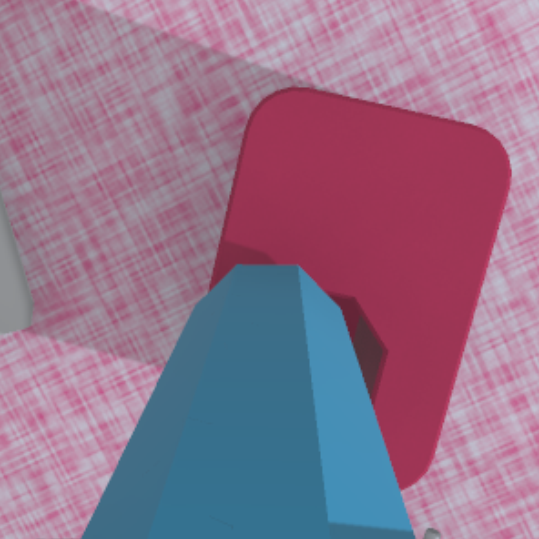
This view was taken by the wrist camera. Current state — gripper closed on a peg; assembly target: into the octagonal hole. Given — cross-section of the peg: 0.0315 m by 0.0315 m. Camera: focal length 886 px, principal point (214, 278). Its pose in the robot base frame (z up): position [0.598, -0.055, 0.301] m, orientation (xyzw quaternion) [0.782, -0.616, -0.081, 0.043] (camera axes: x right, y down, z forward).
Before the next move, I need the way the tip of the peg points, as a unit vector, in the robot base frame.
[0.00, 0.00, -1.00]

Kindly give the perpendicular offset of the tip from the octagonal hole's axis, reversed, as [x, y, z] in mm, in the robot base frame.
[-4.8, -9.7, 0.0]

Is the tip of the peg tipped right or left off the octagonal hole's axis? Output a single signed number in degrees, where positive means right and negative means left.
0.0

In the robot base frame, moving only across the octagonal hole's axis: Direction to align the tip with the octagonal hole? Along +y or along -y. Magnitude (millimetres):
9.7 mm -y

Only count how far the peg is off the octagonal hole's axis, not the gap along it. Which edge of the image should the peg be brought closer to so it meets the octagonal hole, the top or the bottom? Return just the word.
bottom

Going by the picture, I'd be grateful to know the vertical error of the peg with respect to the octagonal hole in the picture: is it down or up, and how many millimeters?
Up, 6.9 mm

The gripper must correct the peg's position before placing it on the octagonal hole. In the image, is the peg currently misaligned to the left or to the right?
To the left

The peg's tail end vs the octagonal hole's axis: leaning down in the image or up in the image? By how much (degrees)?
0.0 degrees

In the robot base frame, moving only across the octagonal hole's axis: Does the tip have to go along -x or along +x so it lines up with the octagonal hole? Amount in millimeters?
4.8 mm -x

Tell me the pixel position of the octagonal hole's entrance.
(304, 363)

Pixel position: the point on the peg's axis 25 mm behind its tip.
(264, 365)

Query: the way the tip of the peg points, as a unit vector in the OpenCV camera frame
[0.07, -0.17, 0.98]

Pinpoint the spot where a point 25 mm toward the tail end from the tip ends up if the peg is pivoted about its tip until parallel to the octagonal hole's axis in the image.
(264, 365)

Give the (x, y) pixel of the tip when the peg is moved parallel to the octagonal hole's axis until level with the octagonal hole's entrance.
(267, 332)
